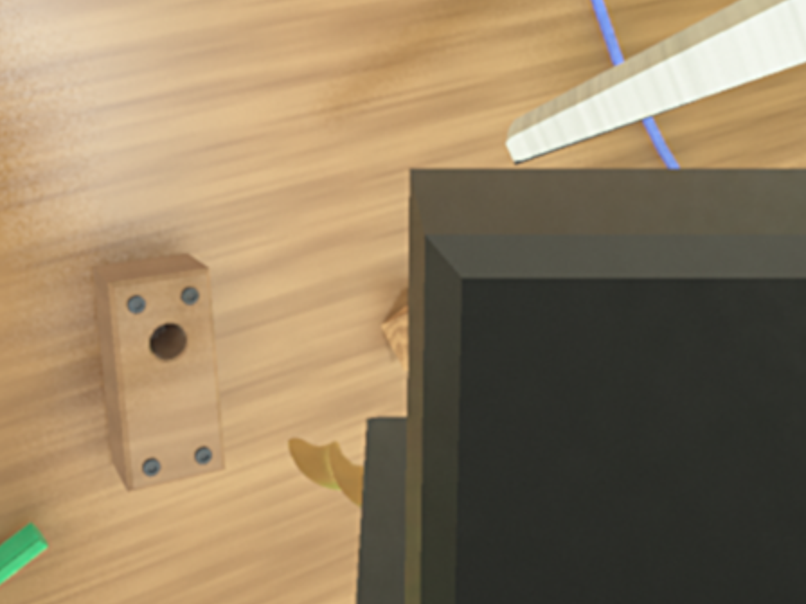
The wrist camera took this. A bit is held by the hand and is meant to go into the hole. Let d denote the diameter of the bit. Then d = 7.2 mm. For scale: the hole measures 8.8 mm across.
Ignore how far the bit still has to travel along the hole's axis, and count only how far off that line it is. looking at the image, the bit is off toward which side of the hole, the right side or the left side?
the right side
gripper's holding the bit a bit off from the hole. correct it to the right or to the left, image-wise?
to the left
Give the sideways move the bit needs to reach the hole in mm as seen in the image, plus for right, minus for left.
-4.6 mm
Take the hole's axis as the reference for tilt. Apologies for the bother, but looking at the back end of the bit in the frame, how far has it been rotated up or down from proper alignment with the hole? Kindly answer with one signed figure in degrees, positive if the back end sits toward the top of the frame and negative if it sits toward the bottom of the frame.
+10°
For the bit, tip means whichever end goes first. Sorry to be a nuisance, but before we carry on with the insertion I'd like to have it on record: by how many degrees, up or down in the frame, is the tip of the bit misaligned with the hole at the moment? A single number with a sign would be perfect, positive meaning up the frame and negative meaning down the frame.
-10°
